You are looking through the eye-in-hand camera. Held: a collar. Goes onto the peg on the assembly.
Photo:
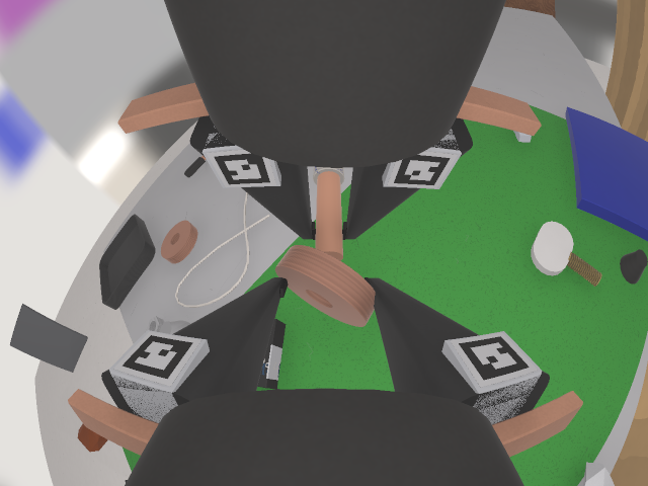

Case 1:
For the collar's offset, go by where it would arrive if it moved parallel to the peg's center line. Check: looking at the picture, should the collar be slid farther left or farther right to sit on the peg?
Farther left

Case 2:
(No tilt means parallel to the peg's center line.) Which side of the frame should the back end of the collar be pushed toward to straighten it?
Right

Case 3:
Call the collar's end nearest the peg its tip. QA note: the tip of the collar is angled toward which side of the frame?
Right

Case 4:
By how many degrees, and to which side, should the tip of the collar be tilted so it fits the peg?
31° to the left

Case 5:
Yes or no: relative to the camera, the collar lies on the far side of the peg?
No

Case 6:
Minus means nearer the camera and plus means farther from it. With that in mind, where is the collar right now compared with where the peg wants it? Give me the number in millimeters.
-4.7 mm
